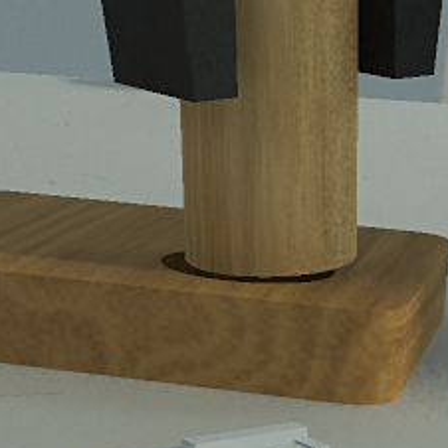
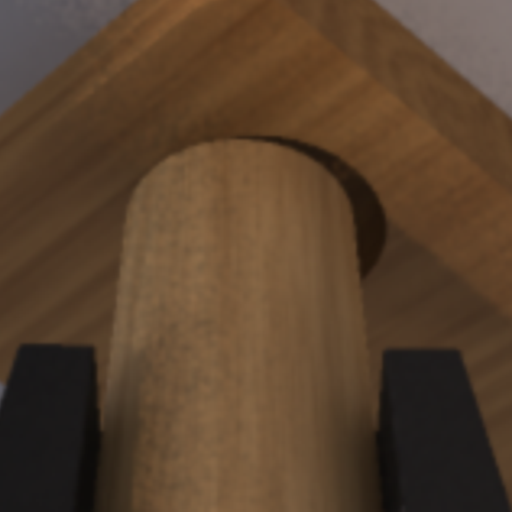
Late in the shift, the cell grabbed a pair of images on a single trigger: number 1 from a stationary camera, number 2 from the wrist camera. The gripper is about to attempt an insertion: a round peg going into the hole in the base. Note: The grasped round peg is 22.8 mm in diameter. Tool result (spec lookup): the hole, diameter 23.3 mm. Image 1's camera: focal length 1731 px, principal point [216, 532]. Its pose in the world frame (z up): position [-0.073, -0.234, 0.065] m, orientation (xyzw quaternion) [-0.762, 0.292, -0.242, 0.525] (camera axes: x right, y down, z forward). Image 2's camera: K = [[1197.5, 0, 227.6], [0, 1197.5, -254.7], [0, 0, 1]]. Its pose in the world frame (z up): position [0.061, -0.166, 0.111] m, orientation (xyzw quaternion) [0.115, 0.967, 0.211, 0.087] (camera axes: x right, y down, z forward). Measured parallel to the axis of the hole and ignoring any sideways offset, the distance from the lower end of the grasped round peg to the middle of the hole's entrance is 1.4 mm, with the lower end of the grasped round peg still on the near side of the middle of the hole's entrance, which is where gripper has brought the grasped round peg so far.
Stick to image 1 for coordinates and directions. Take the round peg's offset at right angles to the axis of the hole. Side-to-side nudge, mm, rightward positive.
-3.0 mm
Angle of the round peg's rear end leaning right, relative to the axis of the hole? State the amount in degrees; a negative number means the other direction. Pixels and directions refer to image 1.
-5
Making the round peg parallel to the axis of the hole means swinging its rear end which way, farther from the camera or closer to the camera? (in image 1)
farther
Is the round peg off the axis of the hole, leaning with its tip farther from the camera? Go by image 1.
yes
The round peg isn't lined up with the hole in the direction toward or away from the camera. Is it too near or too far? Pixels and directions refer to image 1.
Too far
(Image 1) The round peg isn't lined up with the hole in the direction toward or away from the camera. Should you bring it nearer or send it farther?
Nearer
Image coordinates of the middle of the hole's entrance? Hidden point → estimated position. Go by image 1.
[247, 265]
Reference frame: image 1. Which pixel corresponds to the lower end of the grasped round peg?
[271, 255]
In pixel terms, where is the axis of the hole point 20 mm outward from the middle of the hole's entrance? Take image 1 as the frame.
[258, 112]
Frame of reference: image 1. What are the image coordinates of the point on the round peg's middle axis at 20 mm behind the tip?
[268, 103]
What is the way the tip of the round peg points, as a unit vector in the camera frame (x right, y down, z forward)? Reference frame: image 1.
[0.03, 0.92, 0.39]
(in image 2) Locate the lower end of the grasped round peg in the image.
[239, 226]
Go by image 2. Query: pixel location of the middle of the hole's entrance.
[271, 223]
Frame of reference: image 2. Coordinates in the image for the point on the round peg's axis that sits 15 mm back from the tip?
[238, 359]
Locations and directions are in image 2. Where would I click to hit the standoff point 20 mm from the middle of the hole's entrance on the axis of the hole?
[250, 404]
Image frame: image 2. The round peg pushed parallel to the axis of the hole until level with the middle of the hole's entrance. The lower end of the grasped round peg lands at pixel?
[241, 215]
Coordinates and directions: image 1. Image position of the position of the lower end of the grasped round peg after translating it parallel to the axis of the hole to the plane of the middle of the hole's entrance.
[270, 265]
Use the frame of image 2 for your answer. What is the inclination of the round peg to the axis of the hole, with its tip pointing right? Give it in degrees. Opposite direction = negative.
-6
